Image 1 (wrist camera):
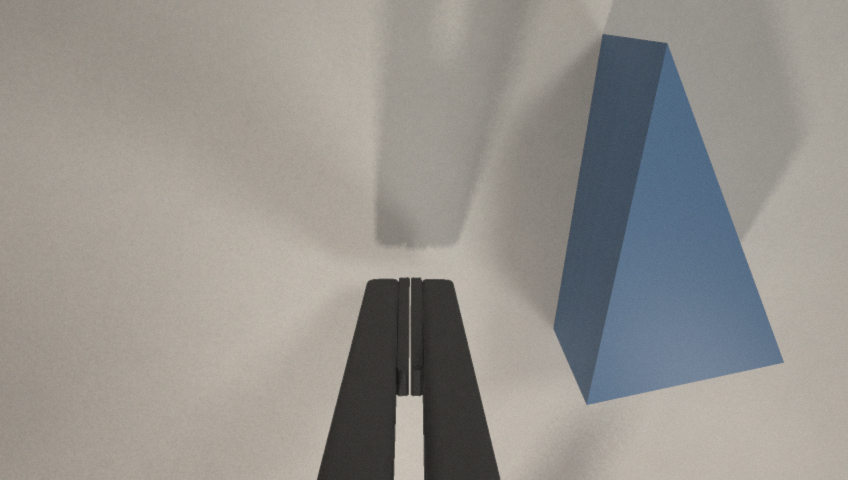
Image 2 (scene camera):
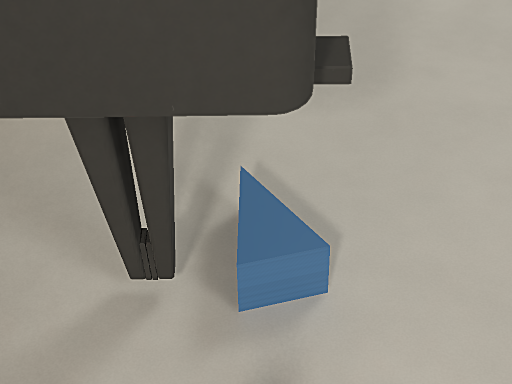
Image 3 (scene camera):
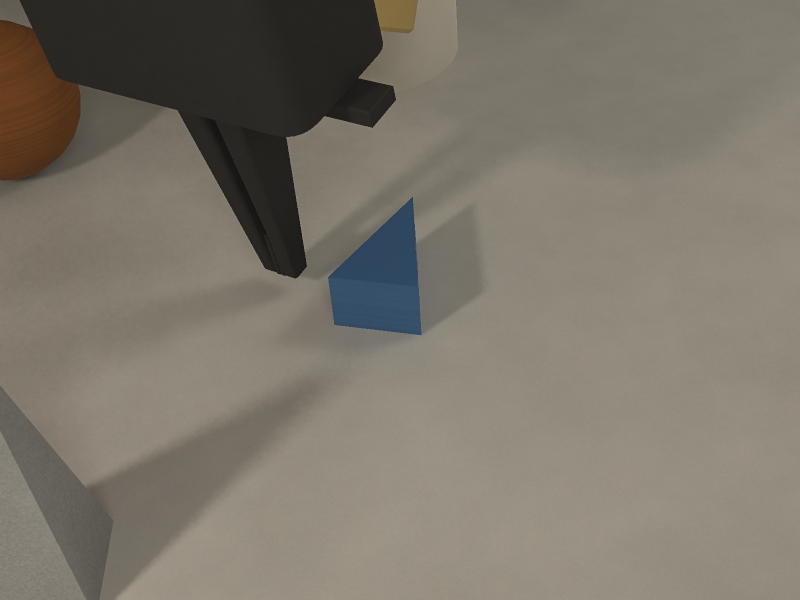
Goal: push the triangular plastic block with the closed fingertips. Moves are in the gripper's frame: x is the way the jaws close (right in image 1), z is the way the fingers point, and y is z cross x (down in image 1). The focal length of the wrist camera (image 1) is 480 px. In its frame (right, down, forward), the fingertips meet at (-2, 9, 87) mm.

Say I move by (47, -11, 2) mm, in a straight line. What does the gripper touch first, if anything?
The triangular plastic block
